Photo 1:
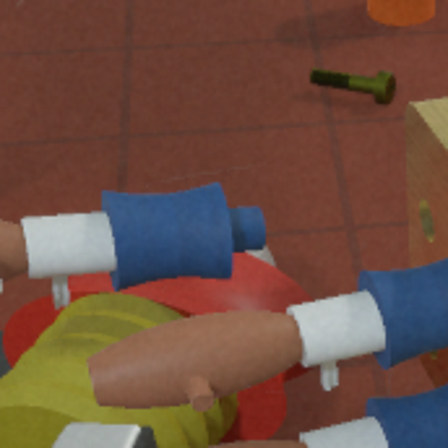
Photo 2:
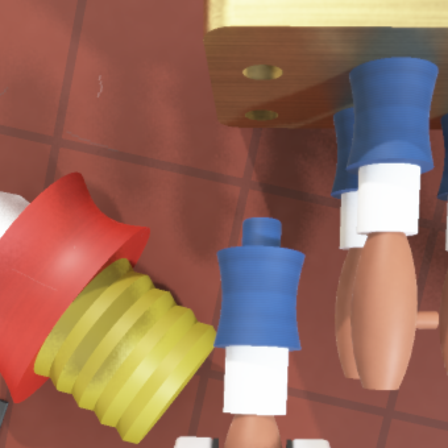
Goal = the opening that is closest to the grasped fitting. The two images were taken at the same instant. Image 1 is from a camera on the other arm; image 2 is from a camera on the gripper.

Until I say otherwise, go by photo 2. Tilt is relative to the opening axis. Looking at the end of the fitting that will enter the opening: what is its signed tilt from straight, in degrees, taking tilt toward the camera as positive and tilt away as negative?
-6°
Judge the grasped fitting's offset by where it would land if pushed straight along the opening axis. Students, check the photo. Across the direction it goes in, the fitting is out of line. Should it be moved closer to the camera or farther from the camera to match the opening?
Farther
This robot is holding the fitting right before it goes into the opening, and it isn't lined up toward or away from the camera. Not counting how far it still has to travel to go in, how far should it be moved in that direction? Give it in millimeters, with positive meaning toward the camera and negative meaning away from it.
-4.6 mm
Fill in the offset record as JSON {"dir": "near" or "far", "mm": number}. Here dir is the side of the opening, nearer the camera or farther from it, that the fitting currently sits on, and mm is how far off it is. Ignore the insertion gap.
{"dir": "near", "mm": 4.6}
